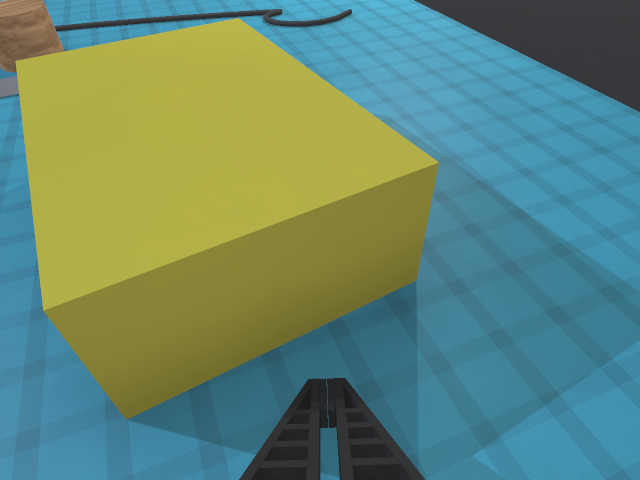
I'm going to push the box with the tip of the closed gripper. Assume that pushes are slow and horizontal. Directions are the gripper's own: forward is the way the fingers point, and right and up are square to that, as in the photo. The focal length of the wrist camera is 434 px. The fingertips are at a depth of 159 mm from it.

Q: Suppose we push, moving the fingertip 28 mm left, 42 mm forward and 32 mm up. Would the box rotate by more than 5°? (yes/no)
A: no

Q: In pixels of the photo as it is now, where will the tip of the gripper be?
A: [262, 280]

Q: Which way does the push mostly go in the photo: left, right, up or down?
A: up

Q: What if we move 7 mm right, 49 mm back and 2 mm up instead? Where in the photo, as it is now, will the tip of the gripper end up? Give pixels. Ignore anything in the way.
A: [356, 463]

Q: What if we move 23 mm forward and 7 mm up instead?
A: [325, 346]
